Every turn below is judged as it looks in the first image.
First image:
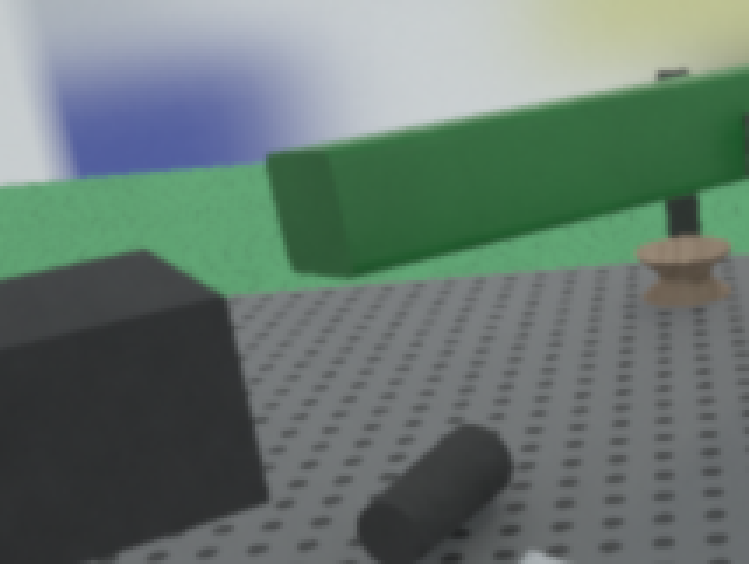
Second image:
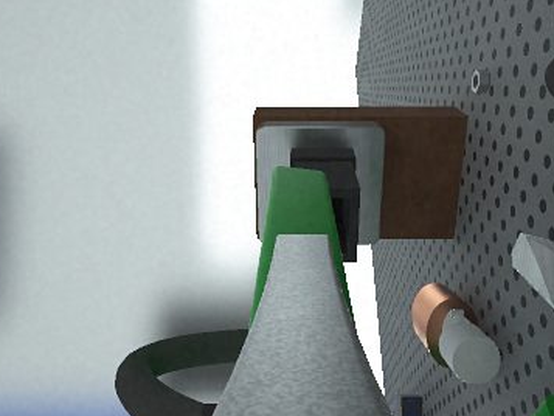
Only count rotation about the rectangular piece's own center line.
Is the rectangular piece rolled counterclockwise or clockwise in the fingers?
counterclockwise
